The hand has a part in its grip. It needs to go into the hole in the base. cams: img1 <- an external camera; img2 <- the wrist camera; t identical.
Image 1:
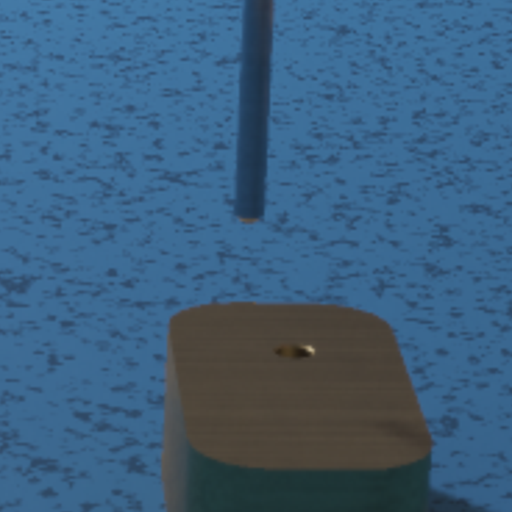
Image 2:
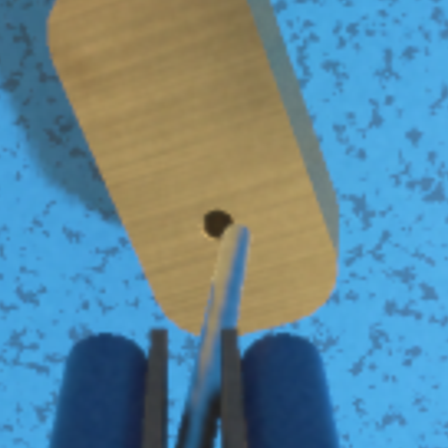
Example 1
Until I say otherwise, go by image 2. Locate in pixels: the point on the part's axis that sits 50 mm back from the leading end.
[201, 414]

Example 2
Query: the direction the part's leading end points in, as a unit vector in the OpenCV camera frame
[0.12, -0.48, 0.87]

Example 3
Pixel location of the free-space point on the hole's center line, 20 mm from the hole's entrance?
[204, 278]

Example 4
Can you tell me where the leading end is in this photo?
[237, 235]

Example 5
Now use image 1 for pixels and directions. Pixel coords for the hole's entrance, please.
[294, 350]

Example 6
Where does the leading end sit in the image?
[249, 219]

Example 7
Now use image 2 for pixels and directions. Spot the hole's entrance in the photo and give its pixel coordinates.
[217, 225]

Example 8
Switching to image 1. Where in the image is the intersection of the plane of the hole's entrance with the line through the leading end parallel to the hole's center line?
[241, 365]

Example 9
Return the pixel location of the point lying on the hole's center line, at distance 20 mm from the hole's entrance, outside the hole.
[301, 222]

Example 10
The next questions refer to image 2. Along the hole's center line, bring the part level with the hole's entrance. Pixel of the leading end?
[249, 179]

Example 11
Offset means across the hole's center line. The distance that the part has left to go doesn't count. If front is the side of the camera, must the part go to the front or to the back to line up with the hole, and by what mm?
To the back, 9.9 mm.

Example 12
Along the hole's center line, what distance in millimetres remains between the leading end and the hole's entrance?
22.4 mm

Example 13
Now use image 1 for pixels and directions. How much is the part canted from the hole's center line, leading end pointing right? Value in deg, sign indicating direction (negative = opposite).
0
